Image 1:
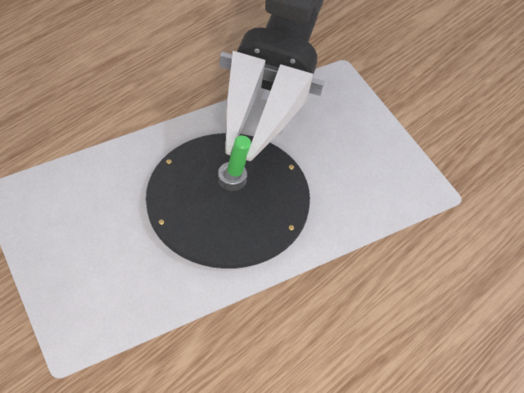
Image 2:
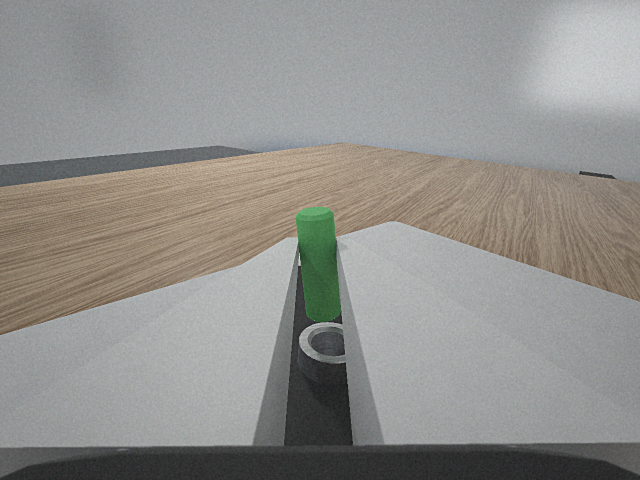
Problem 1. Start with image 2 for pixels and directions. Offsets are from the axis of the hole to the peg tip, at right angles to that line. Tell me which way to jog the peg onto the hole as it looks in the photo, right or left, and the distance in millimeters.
Right, 4.0 millimeters
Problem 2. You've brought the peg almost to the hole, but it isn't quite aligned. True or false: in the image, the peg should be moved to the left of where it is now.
False
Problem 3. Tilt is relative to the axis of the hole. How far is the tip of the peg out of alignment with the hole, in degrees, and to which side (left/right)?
9 degrees, right
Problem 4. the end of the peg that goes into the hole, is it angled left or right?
right
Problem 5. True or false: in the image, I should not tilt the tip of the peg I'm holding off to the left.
False
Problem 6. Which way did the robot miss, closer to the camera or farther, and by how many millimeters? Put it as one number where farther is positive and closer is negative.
+4.3 mm
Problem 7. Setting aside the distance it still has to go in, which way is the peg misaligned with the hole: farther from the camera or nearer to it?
Farther
